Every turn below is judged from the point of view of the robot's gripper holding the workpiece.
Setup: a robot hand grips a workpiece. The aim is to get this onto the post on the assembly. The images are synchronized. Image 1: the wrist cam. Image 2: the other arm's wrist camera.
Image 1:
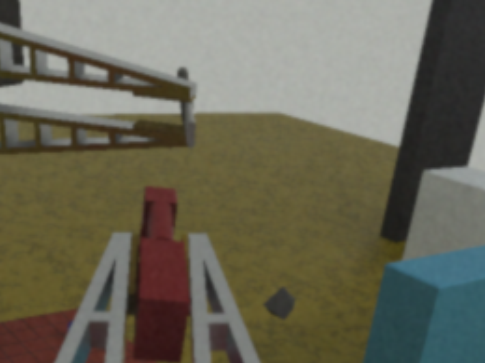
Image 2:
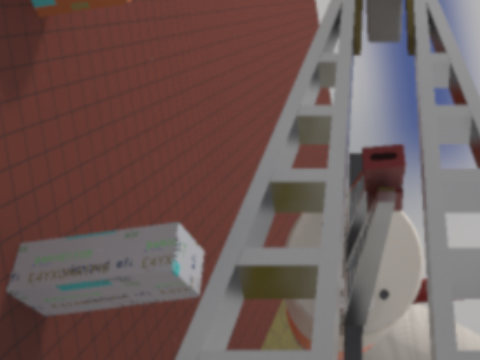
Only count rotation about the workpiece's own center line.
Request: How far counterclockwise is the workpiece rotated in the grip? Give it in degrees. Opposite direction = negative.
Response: -5
